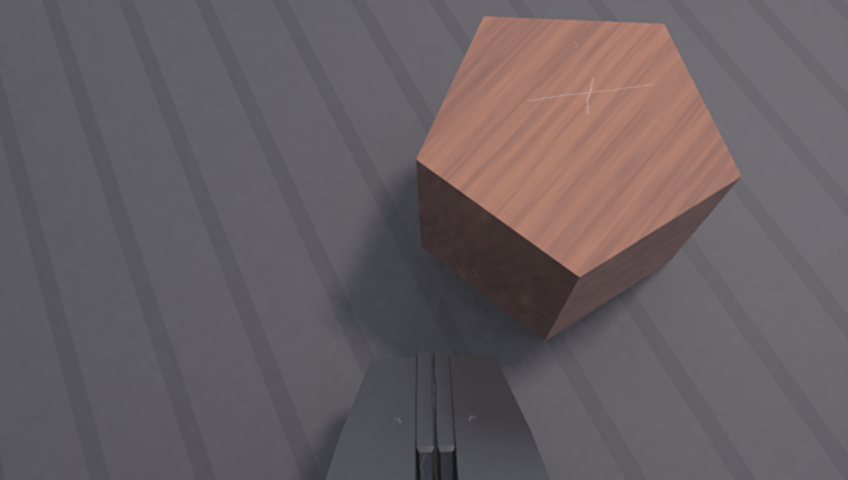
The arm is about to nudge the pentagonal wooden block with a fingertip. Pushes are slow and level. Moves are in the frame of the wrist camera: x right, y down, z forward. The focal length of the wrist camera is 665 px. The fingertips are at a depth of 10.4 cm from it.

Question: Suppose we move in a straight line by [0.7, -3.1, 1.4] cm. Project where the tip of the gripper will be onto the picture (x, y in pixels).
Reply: [472, 189]

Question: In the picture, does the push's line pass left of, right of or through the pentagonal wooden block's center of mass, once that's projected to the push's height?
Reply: Left of it

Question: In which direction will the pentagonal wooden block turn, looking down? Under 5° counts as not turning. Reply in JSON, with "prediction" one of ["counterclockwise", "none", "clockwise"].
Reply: {"prediction": "clockwise"}

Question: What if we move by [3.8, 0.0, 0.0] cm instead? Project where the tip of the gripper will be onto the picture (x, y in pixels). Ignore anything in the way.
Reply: [674, 383]
